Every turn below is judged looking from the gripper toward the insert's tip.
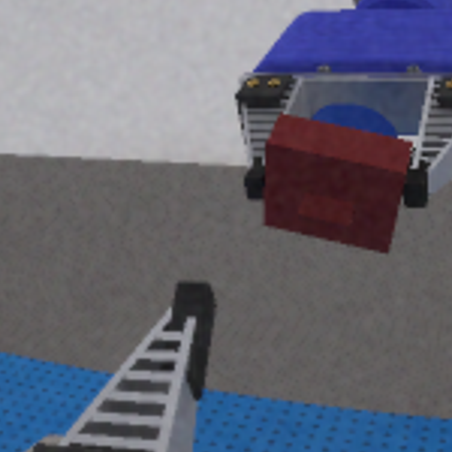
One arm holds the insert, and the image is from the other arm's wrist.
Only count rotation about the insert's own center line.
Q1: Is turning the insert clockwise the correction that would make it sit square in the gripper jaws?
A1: yes
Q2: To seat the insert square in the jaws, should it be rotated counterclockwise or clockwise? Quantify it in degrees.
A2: clockwise, 13.6°
